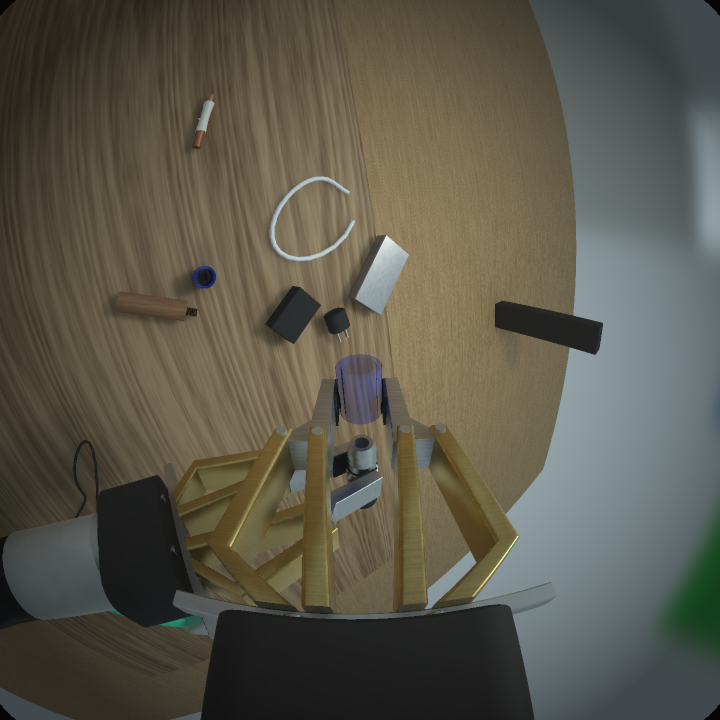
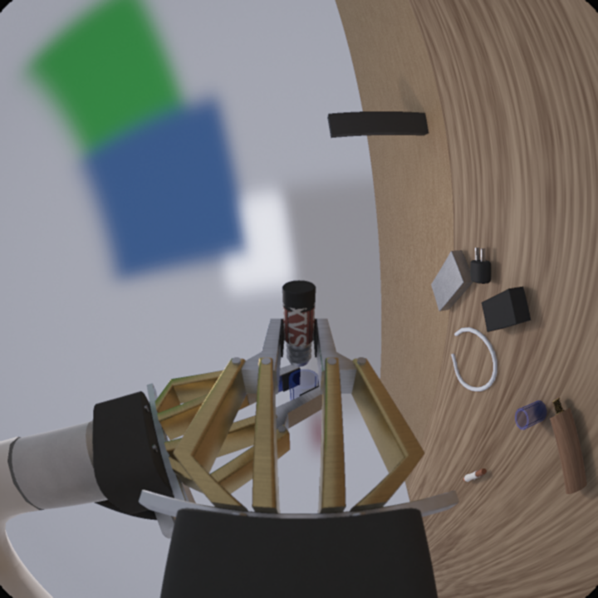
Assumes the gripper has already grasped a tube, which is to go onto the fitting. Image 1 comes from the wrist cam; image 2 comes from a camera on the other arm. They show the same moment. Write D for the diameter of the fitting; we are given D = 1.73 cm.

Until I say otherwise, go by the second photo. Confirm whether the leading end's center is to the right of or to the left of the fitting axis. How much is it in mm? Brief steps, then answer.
Leading end at [304, 378], fitting at [298, 360]
Gap along the axis ≈ 19.9 mm
Pushed straight on, it lands at [304, 358]
Its miss has a component of 5.6 px to the right
Scale that way ≈ 1.44 px/mm
Offset = 5.6 / 1.44 = 3.9 mm
Answer: Right, 3.9 mm
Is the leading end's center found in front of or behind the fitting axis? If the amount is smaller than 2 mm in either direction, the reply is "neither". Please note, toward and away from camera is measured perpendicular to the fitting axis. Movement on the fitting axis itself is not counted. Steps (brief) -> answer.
The second photo: leading end at [304, 378], fitting at [298, 360]
The first photo: leading end at [361, 410], fitting at [361, 442]
Let g be the gap along the axis, d the offset away from the second photo's camera, and s the offset to the right in the second photo
s ≈ 3.9 mm
In the second photo it looks 13.6 mm out along the axis: 0.77 g - 0.64 d + 0.01 s = 13.6
In the first photo it looks 17.4 mm out along the axis: 0.7 g + 0.4 d + 0.59 s = 17.4
Solving: g = 20.0 mm, d = 2.8 mm
Answer: Behind
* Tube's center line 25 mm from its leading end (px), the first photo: [358, 371]
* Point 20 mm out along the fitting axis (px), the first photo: [361, 416]
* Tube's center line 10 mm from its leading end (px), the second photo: [304, 387]
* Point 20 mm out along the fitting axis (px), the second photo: [298, 381]
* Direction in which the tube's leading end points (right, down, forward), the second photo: [-0.02, -0.91, -0.41]
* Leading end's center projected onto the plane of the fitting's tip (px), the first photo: [361, 436]
